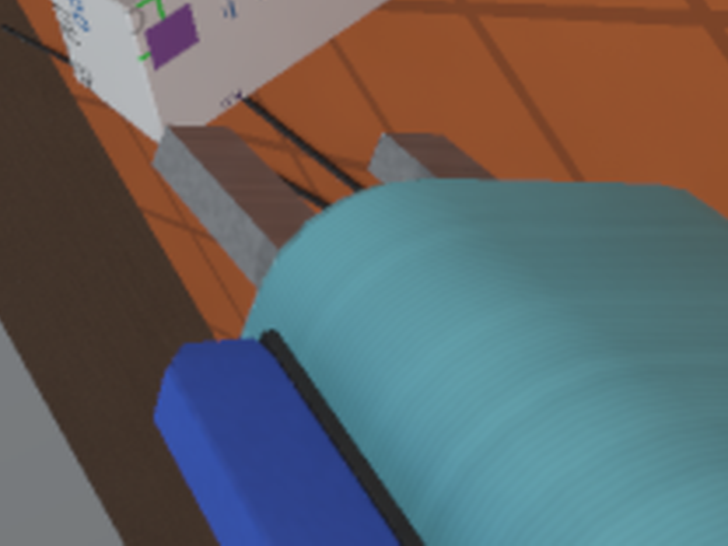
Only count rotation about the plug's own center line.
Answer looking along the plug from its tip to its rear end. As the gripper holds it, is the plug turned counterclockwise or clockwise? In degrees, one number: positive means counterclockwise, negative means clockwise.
10
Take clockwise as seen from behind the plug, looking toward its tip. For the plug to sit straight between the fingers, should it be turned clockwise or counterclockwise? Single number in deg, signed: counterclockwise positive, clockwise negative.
10
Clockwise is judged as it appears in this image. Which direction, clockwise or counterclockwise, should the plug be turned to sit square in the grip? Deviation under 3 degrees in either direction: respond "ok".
counterclockwise
